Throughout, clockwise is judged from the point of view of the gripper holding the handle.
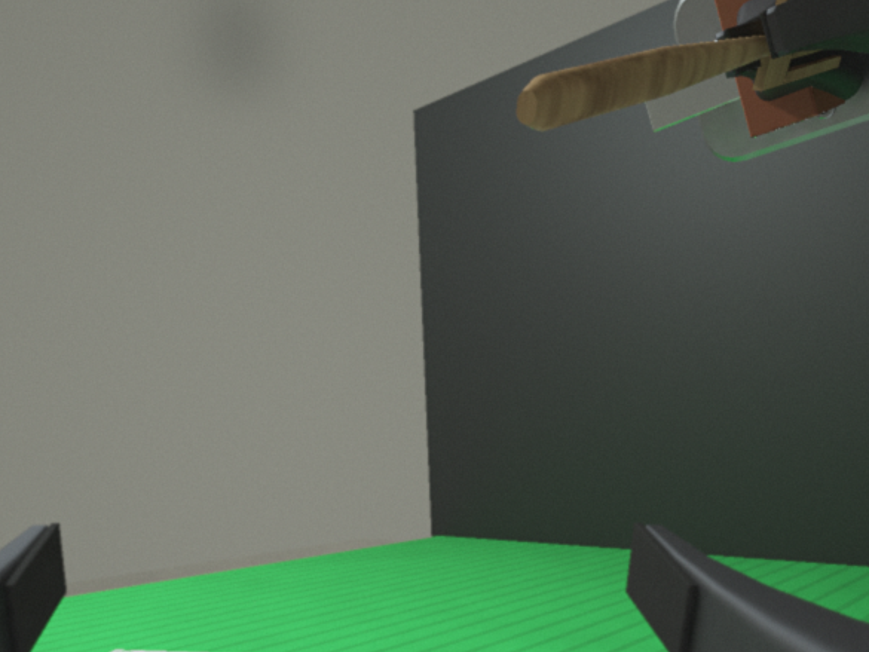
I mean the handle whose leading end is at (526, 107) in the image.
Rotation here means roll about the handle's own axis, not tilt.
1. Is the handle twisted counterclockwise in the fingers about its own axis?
yes
